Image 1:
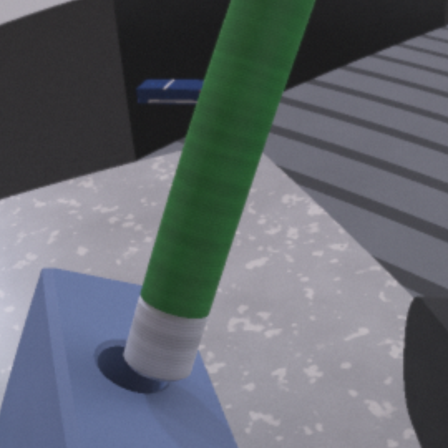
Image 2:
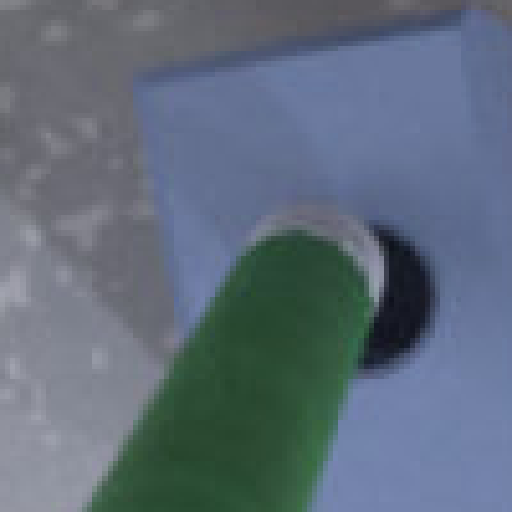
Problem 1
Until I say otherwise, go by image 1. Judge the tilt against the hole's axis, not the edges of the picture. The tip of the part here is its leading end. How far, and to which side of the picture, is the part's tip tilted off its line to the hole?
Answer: 8° to the right

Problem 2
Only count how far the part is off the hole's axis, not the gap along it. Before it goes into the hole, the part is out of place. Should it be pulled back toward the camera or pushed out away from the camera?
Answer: Pushed out

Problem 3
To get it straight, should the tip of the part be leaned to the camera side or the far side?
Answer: Lean it 9° to the far side.

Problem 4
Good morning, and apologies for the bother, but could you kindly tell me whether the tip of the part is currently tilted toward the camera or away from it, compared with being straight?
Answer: Toward

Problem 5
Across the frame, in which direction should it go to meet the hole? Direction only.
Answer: left
